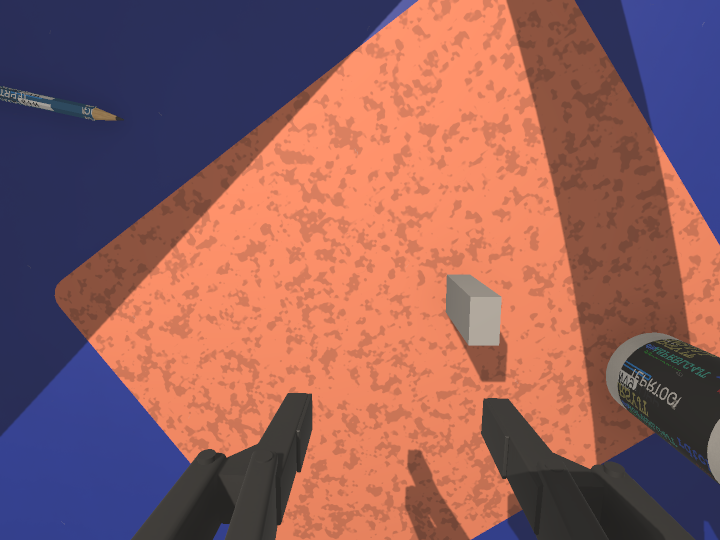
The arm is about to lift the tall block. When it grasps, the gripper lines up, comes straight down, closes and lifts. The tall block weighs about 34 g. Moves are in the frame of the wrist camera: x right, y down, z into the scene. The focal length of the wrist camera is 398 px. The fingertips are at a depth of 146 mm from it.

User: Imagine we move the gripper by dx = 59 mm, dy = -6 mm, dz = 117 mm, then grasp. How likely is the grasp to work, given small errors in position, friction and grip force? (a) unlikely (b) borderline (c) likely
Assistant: a

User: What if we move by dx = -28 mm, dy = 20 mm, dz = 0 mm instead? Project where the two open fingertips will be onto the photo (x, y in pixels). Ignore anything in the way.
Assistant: (237, 466) and (405, 472)

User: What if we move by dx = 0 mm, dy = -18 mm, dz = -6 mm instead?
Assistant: (310, 366) and (487, 370)

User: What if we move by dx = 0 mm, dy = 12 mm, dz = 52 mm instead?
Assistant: (324, 397) and (449, 401)

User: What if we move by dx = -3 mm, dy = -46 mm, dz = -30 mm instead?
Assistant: (291, 291) and (504, 295)
